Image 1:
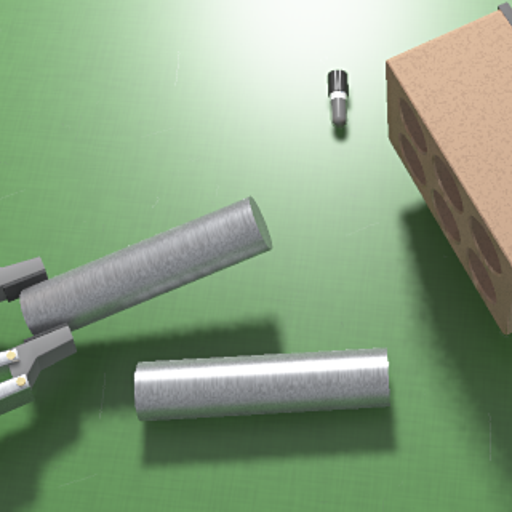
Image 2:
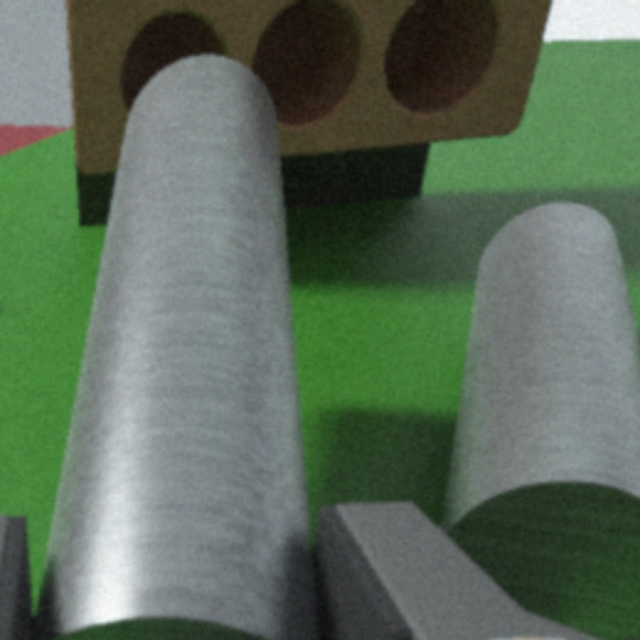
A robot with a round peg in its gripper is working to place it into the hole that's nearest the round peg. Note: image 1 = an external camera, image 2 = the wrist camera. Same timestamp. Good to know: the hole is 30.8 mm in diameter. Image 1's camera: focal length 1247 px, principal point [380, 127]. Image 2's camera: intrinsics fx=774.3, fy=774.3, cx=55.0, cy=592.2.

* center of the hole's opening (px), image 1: [412, 160]
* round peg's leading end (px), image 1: [260, 222]
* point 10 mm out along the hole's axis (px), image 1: [395, 168]
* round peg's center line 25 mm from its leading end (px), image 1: [217, 240]
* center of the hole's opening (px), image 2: [173, 78]
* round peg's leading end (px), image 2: [199, 141]
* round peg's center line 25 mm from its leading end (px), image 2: [196, 201]
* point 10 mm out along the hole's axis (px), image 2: [177, 83]
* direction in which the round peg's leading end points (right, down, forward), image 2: [0.14, -0.79, 0.60]
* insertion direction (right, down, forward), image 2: [0.01, -0.65, 0.76]
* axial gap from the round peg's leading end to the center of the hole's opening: 87.9 mm
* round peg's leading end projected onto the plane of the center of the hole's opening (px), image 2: [159, 78]
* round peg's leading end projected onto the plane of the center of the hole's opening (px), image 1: [408, 154]
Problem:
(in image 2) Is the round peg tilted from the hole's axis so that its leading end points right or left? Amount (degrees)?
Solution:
7.2° right
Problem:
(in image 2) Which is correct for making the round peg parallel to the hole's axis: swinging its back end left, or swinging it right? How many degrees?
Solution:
7.2° right
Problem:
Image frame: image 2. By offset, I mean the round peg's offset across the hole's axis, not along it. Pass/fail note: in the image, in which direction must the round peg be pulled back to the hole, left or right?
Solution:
Right
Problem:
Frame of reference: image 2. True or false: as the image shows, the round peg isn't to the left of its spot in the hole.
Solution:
False
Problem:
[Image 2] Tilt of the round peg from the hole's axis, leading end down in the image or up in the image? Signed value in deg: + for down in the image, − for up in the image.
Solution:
-12.3
